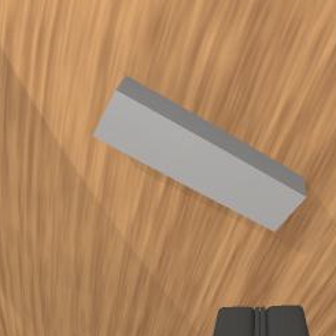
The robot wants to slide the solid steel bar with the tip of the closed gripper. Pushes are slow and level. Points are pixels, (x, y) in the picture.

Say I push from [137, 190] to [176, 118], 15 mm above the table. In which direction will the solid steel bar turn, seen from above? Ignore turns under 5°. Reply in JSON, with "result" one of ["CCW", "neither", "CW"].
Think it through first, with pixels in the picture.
In the picture, it goes mostly up.
The center of mass is at [203, 156]. Projected to the push's height, it's at [202, 160].
The push's line passes left of the center of mass.
Pushing up, left of the center of mass, turns it clockwise.
Answer: {"result": "CW"}
